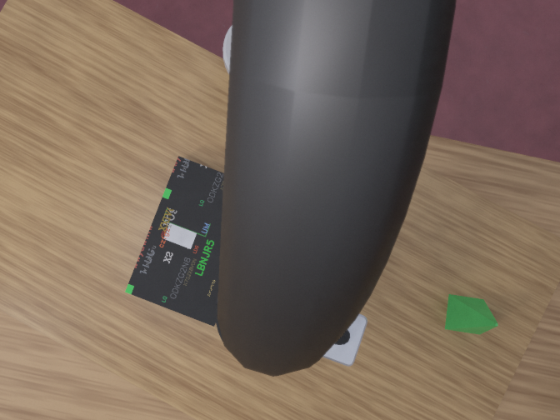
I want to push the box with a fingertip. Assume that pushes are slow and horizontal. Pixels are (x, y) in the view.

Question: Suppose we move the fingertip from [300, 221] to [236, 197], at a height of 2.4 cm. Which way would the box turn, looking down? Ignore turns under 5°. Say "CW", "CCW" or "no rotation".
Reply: CCW

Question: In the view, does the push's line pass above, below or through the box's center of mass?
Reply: Above it

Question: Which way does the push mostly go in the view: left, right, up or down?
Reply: left
